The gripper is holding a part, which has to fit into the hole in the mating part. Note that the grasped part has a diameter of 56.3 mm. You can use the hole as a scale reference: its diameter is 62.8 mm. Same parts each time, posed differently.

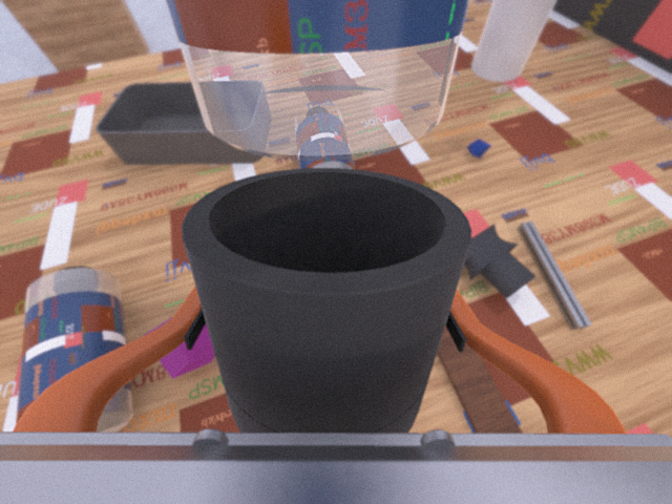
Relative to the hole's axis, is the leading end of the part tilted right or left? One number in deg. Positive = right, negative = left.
2
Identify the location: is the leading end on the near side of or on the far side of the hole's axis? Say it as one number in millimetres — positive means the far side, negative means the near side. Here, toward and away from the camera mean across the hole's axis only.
4.1
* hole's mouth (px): (328, 205)
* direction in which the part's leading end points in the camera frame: [0.02, 0.74, 0.67]

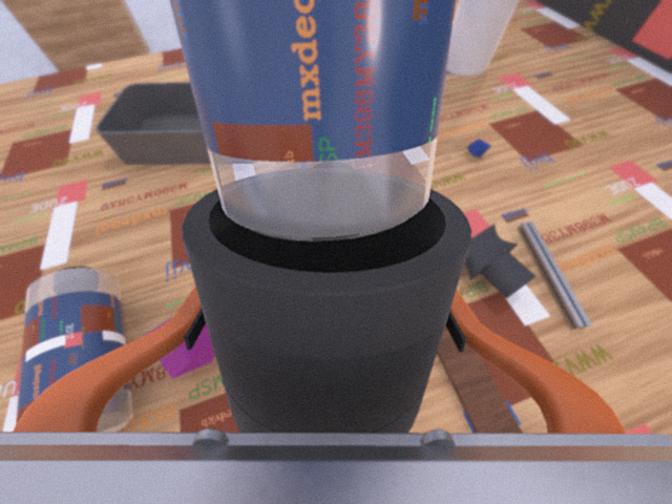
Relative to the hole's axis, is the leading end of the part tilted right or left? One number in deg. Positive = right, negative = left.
4
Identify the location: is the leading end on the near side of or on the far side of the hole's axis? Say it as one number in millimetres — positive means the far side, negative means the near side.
3.6
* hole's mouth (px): (328, 205)
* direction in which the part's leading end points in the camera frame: [0.04, 0.86, 0.51]

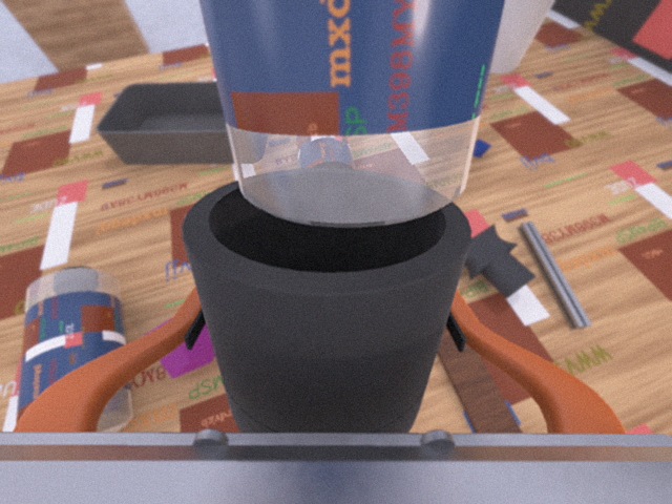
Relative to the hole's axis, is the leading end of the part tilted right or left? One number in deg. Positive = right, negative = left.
3
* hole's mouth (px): (328, 205)
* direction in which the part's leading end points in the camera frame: [0.04, 0.85, 0.53]

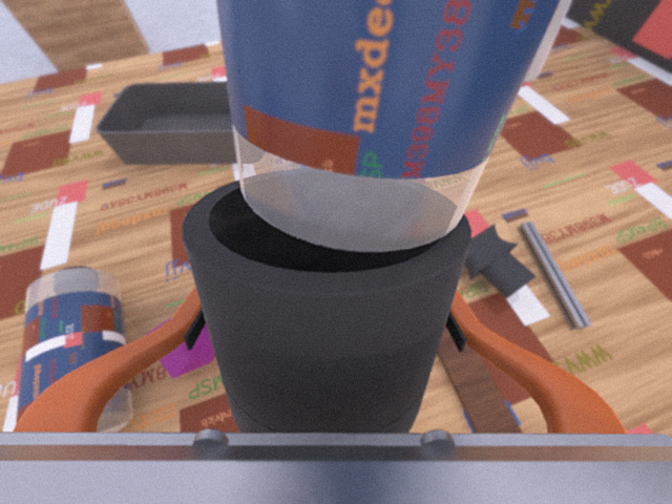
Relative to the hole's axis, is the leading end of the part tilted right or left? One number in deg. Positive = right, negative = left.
-4
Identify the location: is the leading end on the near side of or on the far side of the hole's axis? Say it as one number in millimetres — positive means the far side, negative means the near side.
-0.9
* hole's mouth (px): (328, 205)
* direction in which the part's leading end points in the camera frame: [-0.09, 0.76, 0.64]

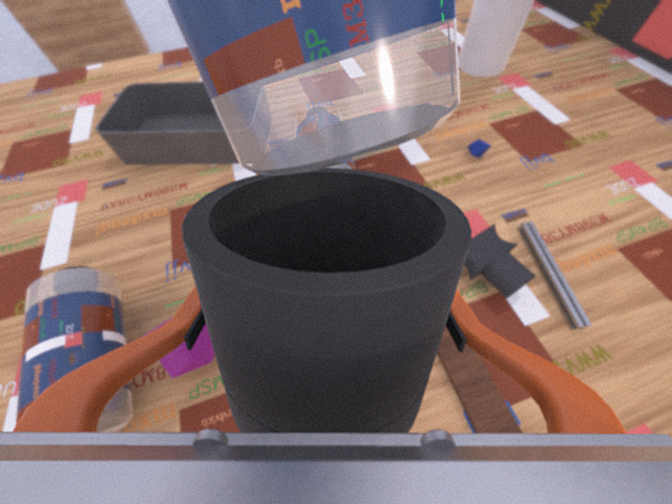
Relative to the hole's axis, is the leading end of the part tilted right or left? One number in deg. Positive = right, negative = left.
17
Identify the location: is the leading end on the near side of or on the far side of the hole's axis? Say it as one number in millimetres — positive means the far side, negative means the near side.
5.9
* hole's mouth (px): (328, 205)
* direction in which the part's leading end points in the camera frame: [0.27, 0.83, 0.49]

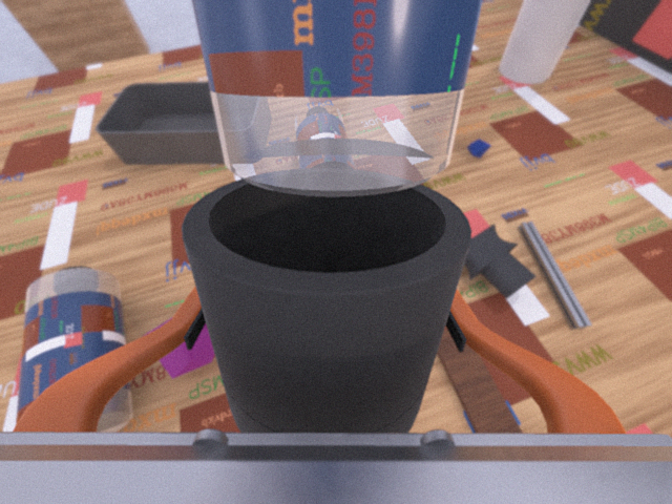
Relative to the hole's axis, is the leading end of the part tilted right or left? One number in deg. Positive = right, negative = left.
2
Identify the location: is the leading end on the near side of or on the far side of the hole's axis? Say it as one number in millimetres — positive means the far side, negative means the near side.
2.9
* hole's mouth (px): (328, 205)
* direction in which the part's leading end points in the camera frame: [0.01, 0.85, 0.52]

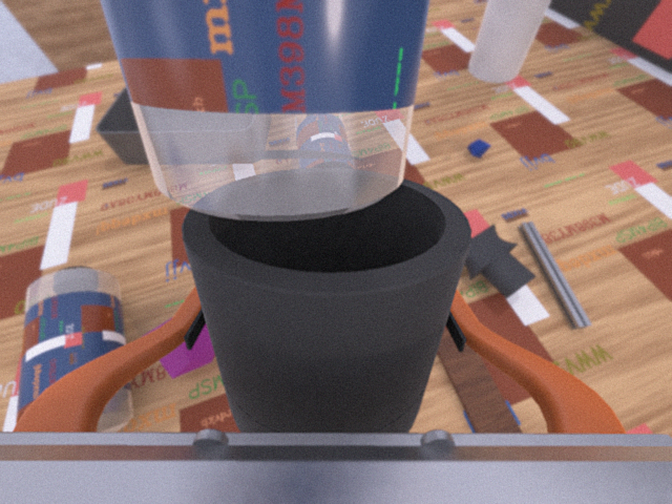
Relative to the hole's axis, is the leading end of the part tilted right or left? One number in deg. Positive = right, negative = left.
0
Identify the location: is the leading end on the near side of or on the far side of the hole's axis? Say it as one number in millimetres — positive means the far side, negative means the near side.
-3.7
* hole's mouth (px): (328, 205)
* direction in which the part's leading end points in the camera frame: [-0.02, 0.86, 0.51]

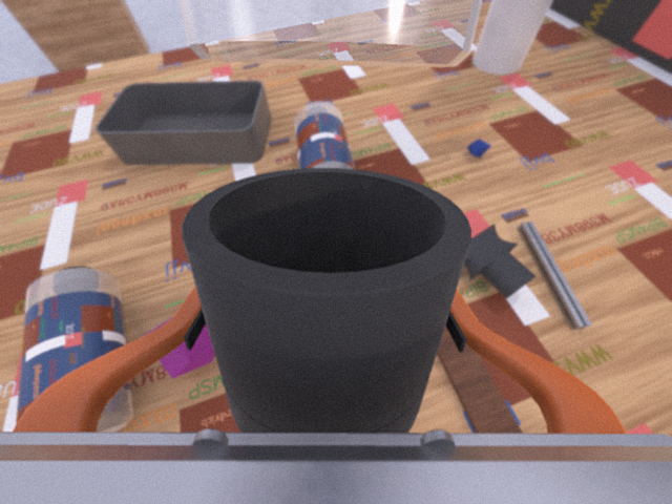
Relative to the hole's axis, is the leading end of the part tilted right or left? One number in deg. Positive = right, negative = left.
0
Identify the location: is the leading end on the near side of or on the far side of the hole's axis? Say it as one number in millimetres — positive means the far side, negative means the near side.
0.0
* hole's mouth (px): (328, 205)
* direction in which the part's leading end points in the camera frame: [-0.02, 0.86, 0.51]
